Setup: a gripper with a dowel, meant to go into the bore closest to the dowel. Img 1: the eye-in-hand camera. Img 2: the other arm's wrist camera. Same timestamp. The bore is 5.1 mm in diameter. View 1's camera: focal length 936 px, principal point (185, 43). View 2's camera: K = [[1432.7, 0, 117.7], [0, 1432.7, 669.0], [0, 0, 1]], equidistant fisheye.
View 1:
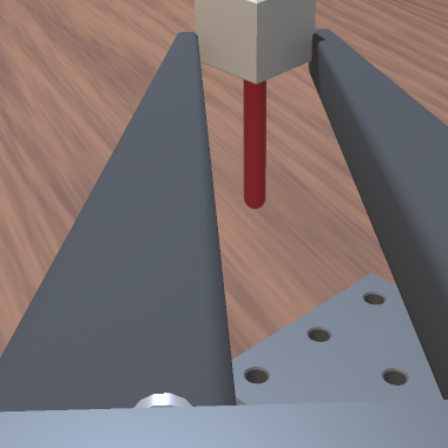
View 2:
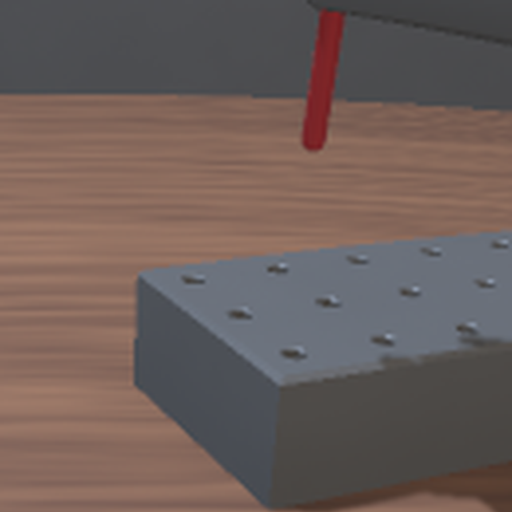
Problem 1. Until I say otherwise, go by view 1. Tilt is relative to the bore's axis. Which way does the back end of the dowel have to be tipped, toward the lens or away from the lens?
Away from the lens

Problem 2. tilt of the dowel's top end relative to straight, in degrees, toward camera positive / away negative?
+4.1°

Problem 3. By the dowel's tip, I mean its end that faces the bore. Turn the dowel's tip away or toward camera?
toward
